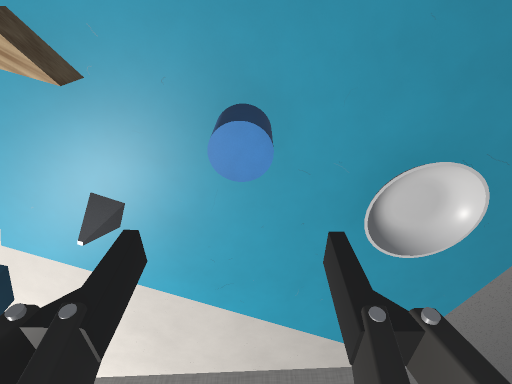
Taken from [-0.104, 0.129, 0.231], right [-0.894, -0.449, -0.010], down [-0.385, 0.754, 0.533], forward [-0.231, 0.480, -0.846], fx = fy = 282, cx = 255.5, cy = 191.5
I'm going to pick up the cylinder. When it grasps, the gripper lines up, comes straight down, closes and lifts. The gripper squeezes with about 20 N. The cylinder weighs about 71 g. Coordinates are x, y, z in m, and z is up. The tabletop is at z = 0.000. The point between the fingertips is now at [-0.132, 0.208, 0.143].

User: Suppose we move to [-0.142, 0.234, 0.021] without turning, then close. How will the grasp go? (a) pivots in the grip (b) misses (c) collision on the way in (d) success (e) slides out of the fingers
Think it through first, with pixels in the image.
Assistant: Open fingertips: [196, 169] and [288, 170]
Their height above the table: 0.021 m
Way in: clear.
The fingers overlap it by 0.023 m from their tips.
They meet a corner or a slope.
That's too steep for friction to hold.
Answer: e

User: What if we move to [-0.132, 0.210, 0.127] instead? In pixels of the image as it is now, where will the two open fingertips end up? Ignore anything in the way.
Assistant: [153, 226] and [317, 227]

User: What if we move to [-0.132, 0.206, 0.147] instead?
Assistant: [140, 251] and [330, 253]

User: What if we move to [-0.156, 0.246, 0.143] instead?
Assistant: [170, 311] and [322, 312]

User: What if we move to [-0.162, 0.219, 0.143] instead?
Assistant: [200, 283] and [365, 285]

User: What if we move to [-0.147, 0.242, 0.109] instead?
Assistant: [173, 253] and [303, 254]

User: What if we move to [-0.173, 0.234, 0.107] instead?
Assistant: [219, 255] and [346, 256]

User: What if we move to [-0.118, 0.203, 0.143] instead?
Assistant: [111, 226] and [302, 227]

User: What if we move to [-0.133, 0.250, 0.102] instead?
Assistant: [149, 245] and [274, 246]
